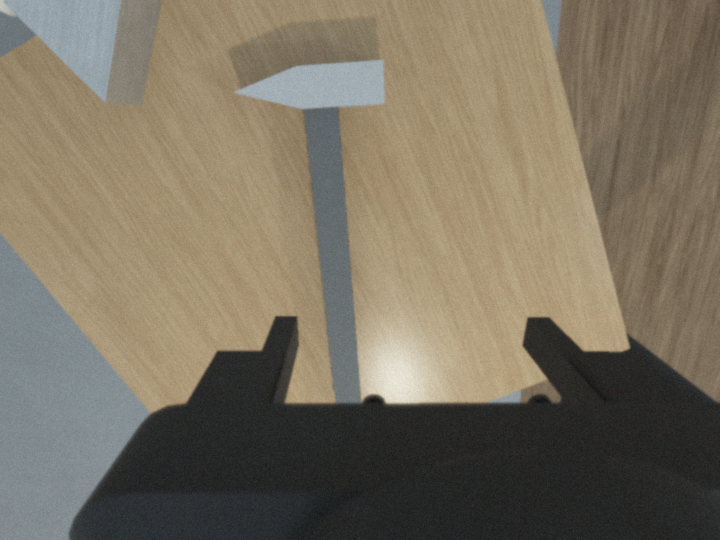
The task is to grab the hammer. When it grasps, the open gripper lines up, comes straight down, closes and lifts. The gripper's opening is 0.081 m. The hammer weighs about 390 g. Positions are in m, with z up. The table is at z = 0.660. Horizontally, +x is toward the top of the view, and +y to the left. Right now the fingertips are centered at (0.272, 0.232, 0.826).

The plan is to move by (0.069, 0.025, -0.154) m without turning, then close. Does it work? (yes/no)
yes

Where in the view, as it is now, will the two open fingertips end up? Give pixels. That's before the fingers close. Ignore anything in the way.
(285, 123) and (406, 124)

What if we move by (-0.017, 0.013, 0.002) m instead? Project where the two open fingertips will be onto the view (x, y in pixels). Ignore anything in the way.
(266, 372) and (484, 372)

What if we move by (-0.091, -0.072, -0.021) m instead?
(460, 467) and (621, 466)

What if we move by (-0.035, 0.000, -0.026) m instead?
(310, 366) and (487, 366)

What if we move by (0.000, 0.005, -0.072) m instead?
(306, 261) and (458, 262)
